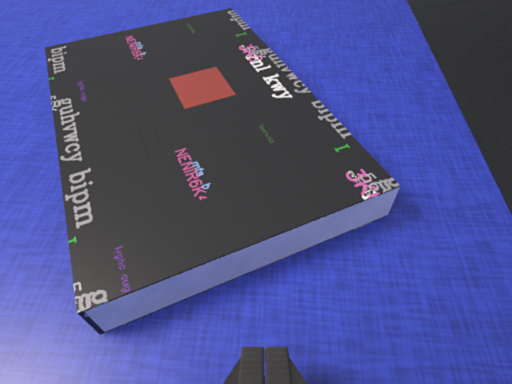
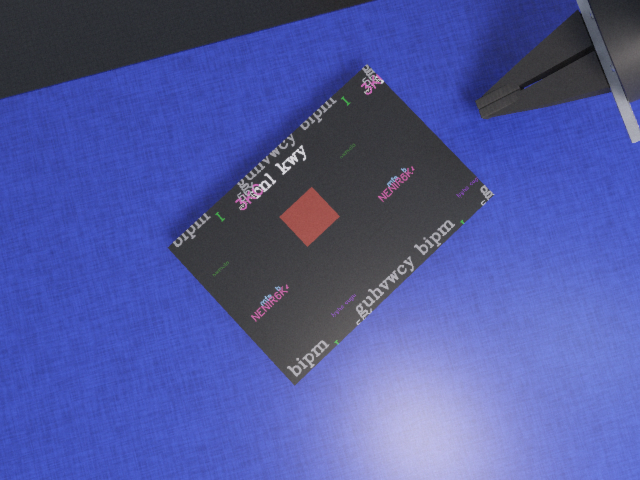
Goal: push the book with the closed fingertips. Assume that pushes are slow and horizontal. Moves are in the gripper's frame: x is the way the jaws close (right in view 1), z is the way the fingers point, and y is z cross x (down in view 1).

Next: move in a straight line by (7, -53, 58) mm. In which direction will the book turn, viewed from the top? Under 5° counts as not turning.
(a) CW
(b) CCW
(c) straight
b

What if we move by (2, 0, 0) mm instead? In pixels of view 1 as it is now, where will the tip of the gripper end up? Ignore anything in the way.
(270, 366)

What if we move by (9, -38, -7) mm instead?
(294, 258)

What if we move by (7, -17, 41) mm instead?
(280, 268)
